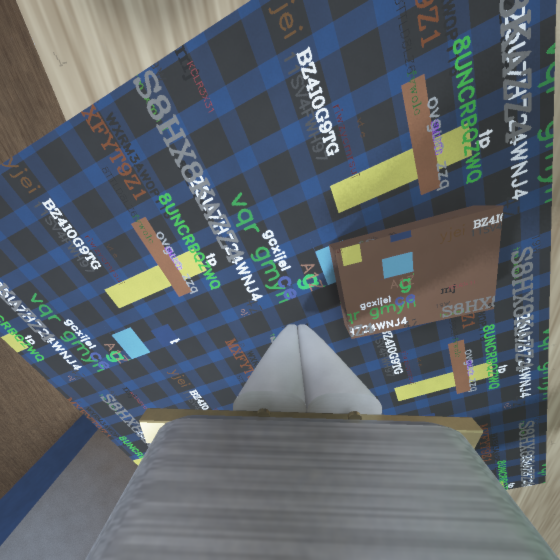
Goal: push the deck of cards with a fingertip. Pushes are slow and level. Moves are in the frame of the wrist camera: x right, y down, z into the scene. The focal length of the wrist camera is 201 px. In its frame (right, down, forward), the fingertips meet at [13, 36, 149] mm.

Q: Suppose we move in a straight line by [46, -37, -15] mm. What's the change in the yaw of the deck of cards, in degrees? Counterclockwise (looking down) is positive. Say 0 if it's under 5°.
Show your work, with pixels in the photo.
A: The push goes from [297, 328] to [368, 278].
In the photo, it goes mostly right.
The center of mass is at [409, 275].
The push's line passes above the center of mass.
Pushing right, above the center of mass, turns it clockwise.
Answer: -11

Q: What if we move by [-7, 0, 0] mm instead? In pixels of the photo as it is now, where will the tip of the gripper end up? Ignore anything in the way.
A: [287, 328]

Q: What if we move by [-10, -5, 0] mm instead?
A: [283, 322]
